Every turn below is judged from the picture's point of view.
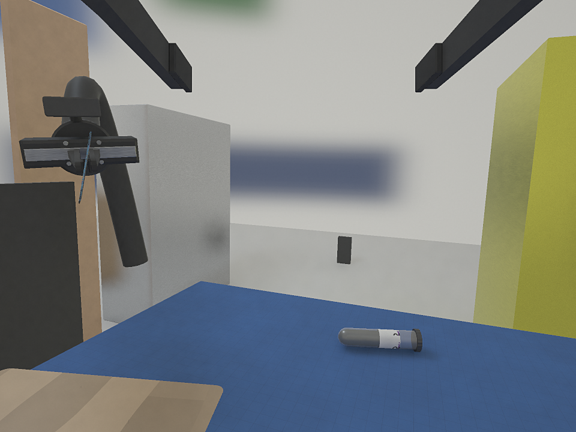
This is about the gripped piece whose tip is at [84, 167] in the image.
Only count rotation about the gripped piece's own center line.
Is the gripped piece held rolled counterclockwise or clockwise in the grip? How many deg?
Clockwise, 15°
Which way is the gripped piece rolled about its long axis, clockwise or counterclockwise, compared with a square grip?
Clockwise
